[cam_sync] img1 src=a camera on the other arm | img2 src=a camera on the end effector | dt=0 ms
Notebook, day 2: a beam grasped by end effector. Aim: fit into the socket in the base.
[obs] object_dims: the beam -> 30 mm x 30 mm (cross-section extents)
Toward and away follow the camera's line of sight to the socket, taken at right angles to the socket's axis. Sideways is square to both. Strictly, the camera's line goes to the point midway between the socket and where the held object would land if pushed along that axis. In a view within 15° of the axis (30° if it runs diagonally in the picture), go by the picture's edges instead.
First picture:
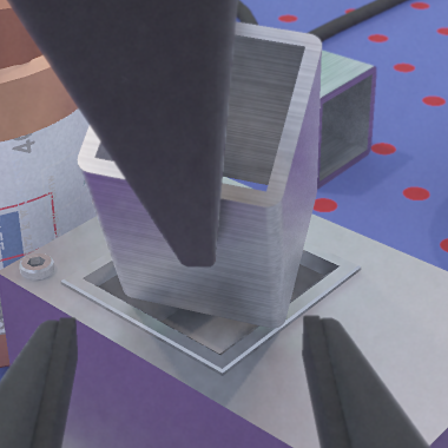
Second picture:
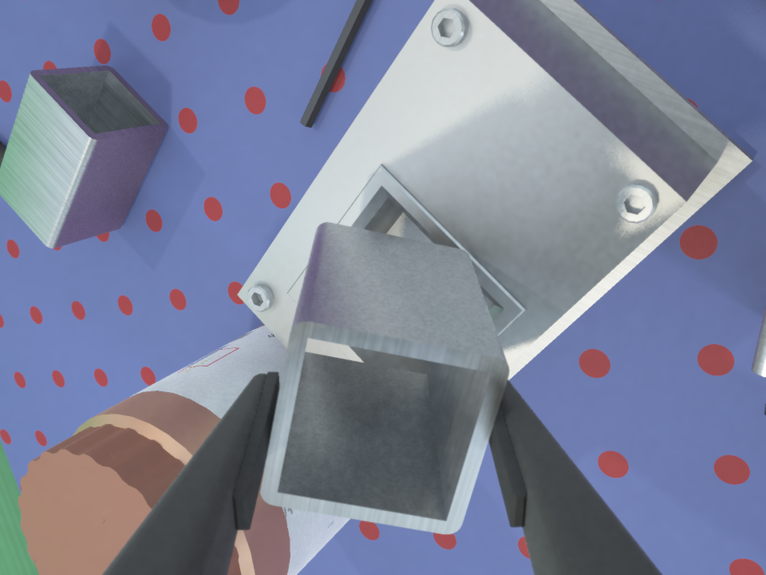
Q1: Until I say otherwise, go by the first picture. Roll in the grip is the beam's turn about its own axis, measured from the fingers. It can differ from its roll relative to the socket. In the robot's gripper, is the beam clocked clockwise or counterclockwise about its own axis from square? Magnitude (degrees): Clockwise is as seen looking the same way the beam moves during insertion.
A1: 12.5° clockwise
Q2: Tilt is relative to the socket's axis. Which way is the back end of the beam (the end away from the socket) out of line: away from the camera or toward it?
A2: Toward it
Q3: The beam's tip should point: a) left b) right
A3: a
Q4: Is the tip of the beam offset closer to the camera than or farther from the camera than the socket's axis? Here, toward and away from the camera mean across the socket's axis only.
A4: closer
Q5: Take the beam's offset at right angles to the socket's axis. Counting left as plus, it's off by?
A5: -1.9 mm
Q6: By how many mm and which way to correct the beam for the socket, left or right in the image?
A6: 1.9 mm left
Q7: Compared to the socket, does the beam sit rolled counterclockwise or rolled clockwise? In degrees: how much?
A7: 25.3° counterclockwise
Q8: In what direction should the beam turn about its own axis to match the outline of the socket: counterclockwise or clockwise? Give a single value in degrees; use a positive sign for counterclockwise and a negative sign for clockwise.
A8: -25.3
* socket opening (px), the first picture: (211, 272)
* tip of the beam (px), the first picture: (221, 238)
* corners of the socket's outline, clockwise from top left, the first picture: (97, 277), (205, 211), (325, 266), (219, 344)
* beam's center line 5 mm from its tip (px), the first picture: (219, 225)
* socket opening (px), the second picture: (394, 301)
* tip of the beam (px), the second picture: (379, 307)
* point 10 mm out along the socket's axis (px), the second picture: (369, 317)
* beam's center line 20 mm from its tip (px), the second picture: (379, 353)
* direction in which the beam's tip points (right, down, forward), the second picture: [-0.01, -0.37, 0.93]
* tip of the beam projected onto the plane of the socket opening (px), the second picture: (400, 293)
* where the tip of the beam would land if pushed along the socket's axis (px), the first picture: (221, 277)
